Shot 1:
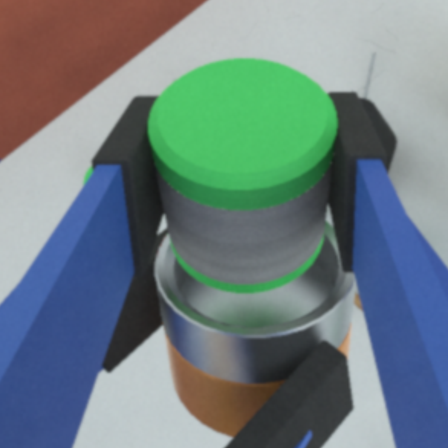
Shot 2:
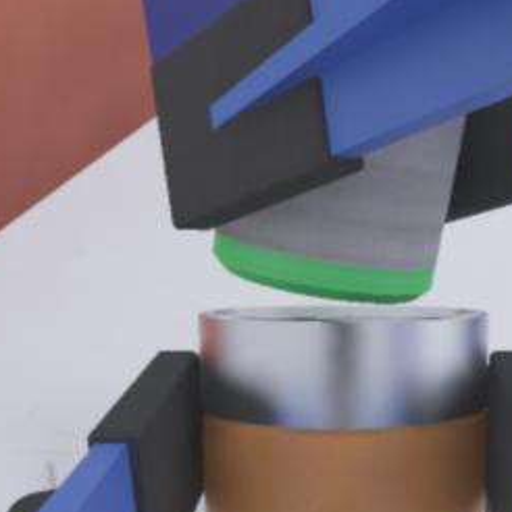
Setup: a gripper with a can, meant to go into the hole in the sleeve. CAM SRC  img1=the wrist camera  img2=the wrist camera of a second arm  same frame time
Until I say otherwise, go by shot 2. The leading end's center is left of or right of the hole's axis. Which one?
left

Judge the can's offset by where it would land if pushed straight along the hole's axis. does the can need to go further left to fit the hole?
no

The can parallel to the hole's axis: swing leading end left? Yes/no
no

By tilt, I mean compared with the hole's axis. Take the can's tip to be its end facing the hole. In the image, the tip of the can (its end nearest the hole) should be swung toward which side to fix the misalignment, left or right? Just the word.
right

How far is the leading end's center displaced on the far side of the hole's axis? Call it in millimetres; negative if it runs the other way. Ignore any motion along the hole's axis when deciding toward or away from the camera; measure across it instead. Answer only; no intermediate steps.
0.9

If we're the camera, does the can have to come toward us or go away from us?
toward us

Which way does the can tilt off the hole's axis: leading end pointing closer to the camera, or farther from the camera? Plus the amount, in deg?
9° farther

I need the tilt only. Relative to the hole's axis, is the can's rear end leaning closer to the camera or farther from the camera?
closer
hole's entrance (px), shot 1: (256, 255)
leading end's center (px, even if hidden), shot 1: (247, 229)
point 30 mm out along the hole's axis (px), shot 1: (253, 149)
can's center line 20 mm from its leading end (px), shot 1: (245, 174)
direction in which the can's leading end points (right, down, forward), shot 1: [0.01, 0.69, 0.72]
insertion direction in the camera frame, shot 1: [0.02, 0.84, 0.54]
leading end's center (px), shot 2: (322, 279)
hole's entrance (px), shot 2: (344, 310)
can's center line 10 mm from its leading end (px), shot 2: (331, 219)
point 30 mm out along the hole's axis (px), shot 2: (343, 122)
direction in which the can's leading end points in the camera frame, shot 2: [-0.17, 0.93, 0.31]
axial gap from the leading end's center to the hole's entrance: 5.1 mm
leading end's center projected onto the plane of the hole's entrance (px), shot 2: (322, 310)
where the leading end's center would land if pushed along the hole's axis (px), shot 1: (247, 246)
